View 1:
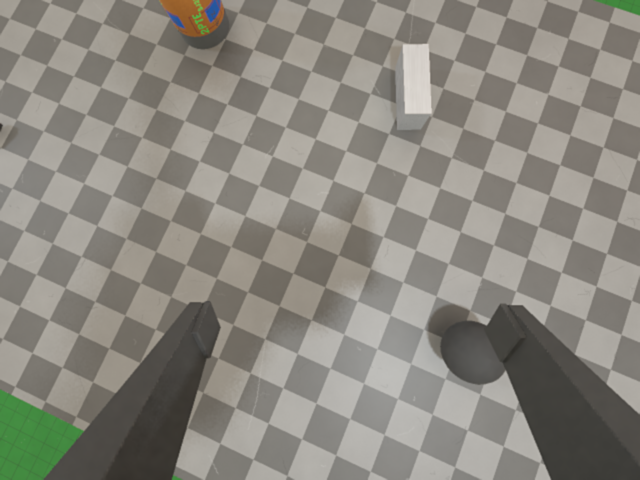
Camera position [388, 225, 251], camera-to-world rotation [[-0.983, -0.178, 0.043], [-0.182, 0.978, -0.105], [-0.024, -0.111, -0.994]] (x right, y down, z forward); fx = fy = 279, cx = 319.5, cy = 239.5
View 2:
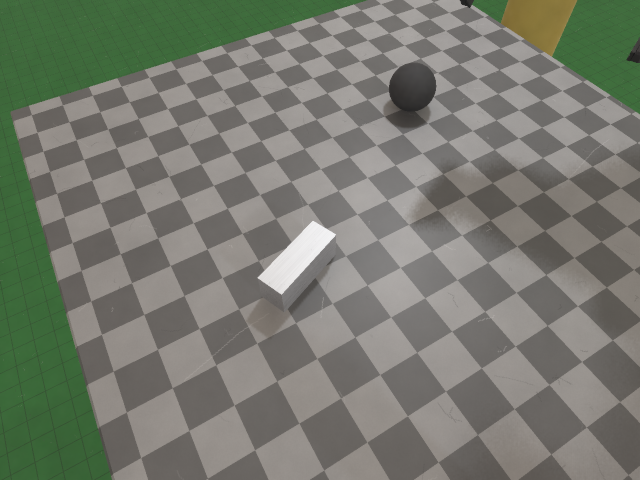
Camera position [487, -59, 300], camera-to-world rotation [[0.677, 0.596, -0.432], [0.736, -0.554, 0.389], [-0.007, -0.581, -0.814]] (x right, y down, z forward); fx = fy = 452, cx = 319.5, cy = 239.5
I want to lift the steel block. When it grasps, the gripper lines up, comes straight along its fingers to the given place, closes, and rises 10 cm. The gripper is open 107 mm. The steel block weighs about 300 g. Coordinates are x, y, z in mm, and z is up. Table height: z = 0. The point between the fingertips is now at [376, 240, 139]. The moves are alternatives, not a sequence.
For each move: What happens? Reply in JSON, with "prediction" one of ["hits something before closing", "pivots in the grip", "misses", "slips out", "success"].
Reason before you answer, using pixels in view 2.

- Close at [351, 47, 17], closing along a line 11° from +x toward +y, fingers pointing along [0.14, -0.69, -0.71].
Open fingertips: [249, 238] and [365, 312]
Their height above the table: 17 mm
Way in: clear.
The fingers overlap it by 23 mm from their tips.
Width at the pads: 21 mm
Once gripped, the pads press on it head-on.
Weight: about 300 g
Center of mass: [299, 265]
The pads can hold that.
Answer: {"prediction": "success"}

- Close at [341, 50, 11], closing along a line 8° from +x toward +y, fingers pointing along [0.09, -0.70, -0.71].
Open fingertips: [248, 230] and [355, 307]
Their height above the table: 11 mm
Way in: clear.
The fingers overlap it by 31 mm from their tips.
Width at the pads: 22 mm
Once gripped, the pads press on it head-on.
Weight: about 300 g
Center of mass: [299, 265]
The pads can hold that.
Answer: {"prediction": "success"}
